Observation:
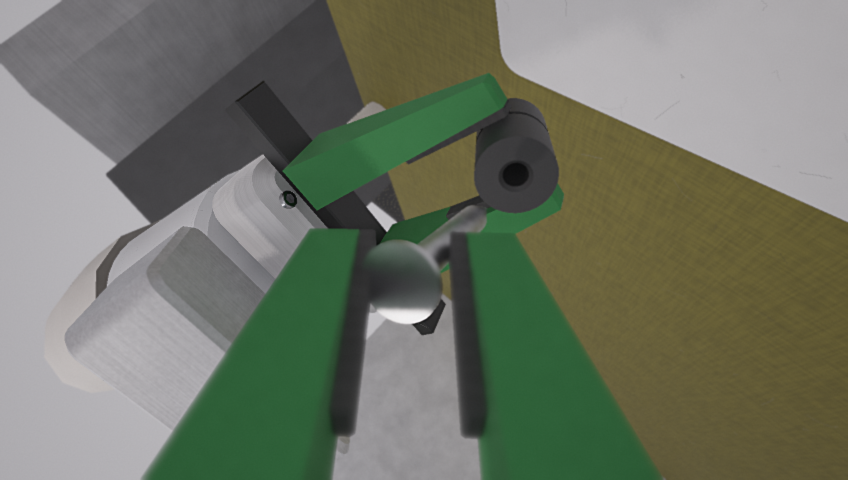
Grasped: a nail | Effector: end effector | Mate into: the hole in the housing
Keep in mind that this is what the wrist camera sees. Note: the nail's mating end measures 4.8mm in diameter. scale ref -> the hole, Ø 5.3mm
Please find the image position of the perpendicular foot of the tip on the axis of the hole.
(518, 197)

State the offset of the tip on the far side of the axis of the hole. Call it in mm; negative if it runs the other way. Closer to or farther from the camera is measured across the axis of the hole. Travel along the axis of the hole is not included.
2.0

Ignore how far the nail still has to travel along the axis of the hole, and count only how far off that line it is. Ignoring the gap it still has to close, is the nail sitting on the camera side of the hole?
No

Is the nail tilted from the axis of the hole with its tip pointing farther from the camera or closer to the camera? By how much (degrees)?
Farther, 15°

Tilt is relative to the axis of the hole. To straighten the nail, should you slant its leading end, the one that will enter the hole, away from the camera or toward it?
toward

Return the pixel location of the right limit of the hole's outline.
(529, 175)

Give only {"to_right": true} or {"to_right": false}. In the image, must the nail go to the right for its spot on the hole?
{"to_right": true}

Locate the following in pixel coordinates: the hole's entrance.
(515, 176)

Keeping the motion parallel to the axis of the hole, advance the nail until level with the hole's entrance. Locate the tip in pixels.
(485, 187)

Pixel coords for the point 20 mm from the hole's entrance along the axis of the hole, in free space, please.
(521, 226)

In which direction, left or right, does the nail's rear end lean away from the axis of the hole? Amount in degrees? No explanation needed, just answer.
Left, 15°

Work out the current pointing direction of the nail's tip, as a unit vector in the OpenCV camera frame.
[0.39, -0.31, 0.87]

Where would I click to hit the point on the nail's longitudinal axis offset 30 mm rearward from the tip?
(423, 261)

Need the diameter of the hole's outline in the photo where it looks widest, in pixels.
27 px

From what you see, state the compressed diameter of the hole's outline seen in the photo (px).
24 px
